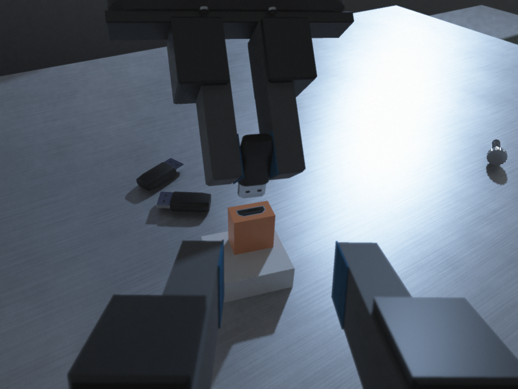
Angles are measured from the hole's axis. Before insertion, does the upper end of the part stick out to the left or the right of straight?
right
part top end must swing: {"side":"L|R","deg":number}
{"side":"L","deg":3}
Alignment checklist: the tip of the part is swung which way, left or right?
left
